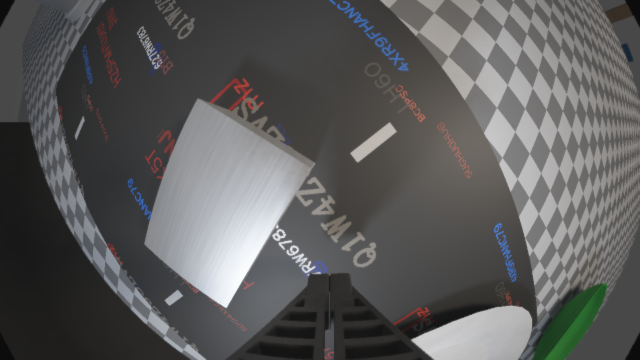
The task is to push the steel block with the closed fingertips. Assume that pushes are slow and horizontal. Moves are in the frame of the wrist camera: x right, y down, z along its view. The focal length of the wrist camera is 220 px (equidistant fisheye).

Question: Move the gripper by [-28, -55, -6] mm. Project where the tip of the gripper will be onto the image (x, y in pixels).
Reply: [266, 170]

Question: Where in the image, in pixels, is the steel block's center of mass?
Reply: [221, 206]

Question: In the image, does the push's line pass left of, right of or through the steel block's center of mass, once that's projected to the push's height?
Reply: Right of it

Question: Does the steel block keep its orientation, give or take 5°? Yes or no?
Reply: No

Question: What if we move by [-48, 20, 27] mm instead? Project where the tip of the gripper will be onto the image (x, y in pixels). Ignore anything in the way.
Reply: [253, 289]

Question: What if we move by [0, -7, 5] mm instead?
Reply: [329, 266]

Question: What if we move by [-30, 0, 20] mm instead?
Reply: [277, 267]
